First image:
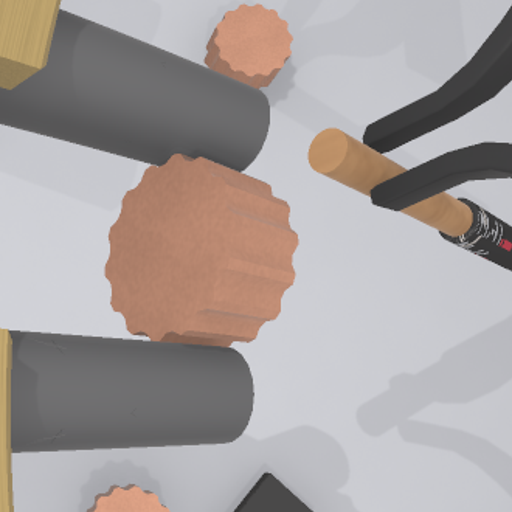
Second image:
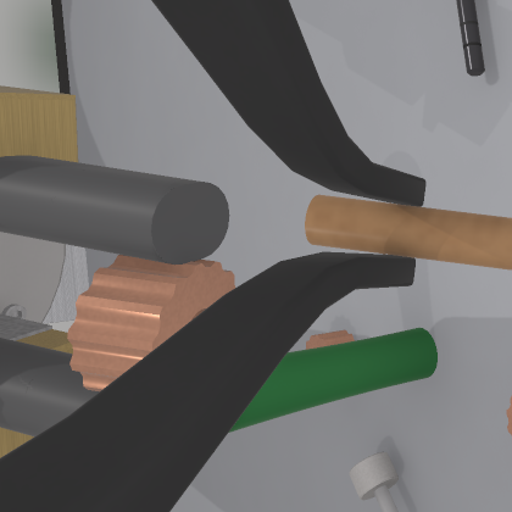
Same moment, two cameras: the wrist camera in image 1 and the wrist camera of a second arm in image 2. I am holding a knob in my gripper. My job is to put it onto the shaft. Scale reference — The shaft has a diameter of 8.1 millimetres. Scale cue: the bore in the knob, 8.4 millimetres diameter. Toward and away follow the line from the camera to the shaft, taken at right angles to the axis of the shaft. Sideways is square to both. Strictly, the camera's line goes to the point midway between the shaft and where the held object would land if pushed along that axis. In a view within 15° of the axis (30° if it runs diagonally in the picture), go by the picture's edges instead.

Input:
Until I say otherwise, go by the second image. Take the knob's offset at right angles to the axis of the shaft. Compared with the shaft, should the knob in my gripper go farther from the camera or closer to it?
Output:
It should go closer to the camera.

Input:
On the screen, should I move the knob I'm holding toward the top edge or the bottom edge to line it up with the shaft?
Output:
top

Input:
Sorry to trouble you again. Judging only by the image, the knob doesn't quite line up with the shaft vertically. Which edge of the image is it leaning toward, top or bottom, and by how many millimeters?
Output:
Bottom, 21 mm
